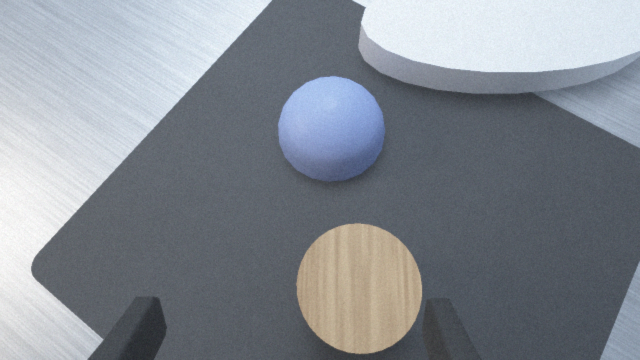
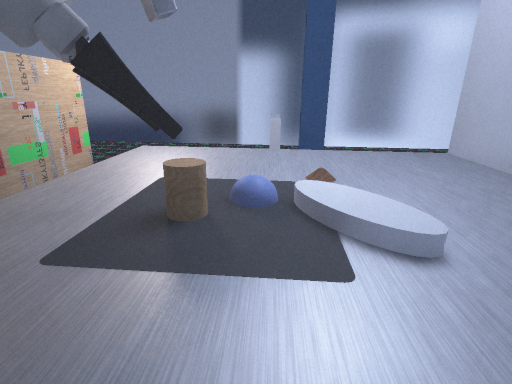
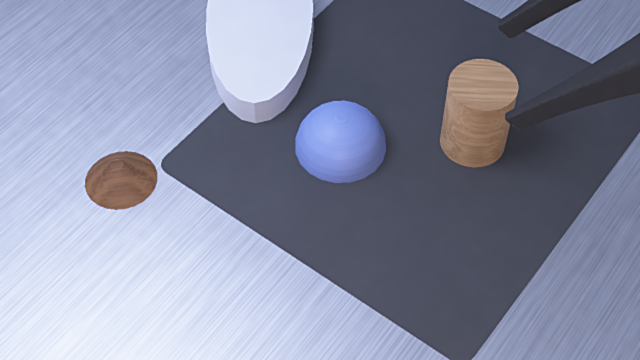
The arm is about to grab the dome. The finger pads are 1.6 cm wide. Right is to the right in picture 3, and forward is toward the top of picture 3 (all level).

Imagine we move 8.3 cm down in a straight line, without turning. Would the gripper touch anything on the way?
Yes
